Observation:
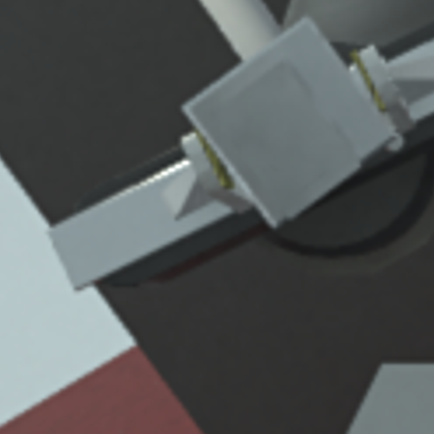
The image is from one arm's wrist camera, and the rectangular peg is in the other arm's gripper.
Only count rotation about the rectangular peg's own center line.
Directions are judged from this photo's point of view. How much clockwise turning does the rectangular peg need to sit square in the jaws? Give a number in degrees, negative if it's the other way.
11
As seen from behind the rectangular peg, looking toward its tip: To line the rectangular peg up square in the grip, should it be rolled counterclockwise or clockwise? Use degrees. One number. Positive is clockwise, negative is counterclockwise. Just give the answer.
-11
